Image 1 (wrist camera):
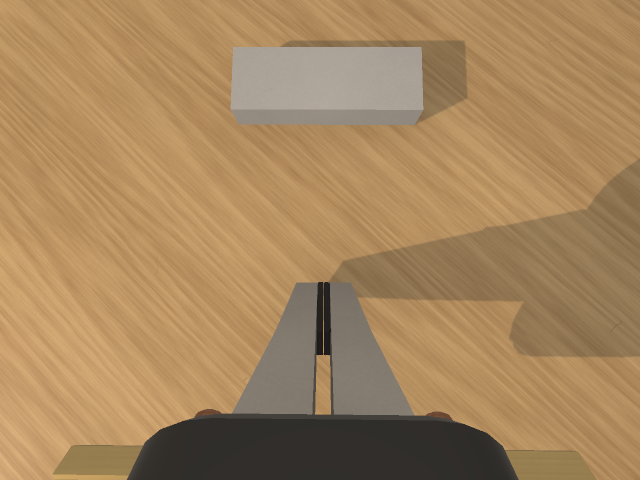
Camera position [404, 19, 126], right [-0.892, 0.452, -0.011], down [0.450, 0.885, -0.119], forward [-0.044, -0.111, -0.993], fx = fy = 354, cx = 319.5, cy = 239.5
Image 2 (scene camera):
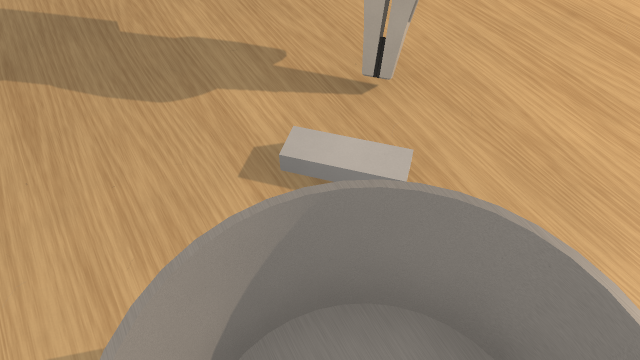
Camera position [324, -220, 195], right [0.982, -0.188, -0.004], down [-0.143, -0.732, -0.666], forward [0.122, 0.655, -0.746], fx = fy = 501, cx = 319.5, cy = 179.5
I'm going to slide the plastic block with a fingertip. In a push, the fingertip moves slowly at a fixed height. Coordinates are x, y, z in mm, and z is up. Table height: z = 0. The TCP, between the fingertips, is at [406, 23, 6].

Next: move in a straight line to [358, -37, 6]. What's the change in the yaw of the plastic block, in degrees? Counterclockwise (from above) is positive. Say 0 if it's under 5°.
24
